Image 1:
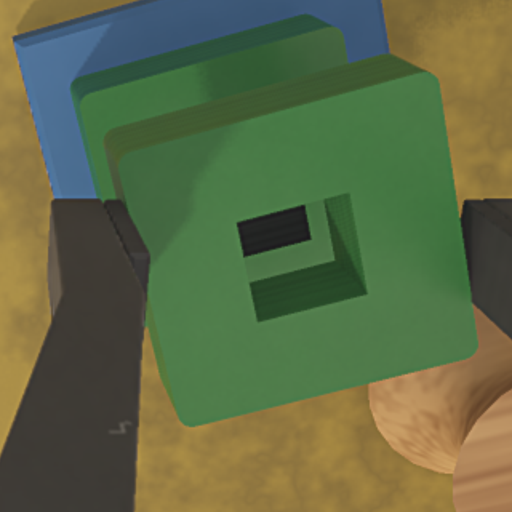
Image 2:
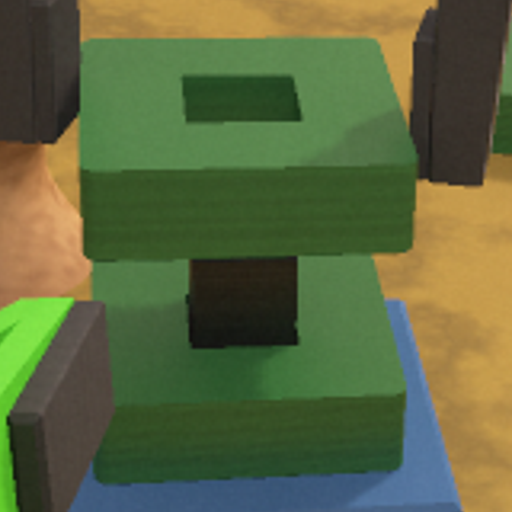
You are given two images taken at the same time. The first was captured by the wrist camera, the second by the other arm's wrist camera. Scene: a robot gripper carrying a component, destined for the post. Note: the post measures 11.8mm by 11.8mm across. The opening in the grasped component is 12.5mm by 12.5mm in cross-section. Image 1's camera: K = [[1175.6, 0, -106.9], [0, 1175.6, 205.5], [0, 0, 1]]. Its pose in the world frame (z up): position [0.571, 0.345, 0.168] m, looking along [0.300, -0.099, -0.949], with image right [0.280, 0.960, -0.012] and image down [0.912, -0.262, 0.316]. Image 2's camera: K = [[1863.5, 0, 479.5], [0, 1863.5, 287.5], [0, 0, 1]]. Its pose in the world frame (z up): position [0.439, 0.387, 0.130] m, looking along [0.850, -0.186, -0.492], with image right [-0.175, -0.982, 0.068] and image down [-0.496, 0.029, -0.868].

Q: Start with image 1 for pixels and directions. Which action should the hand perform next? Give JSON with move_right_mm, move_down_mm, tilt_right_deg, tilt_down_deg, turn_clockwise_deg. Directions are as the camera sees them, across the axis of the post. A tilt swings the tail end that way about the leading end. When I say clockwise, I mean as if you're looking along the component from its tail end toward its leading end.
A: {"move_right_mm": -0.2, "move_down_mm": 0.1, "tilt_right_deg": 0, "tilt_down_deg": 0, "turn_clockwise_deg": 0}
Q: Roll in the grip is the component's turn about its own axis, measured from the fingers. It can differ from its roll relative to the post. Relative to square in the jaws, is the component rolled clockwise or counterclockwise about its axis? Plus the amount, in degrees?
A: counterclockwise, 16.3 degrees
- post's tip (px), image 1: (256, 209)
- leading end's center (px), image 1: (274, 226)
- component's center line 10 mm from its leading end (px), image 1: (300, 256)
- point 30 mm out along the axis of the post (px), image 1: (340, 304)
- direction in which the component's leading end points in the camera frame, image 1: [0.01, -0.32, 0.95]
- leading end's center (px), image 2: (240, 184)
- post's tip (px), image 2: (242, 236)
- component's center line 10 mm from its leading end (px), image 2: (240, 103)
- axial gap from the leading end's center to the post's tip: 6.7 mm
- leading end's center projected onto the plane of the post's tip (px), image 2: (240, 236)
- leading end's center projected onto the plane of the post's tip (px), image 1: (258, 209)
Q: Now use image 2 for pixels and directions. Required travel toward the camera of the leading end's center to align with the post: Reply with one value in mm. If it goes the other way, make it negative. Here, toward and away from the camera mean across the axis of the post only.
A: 0.0
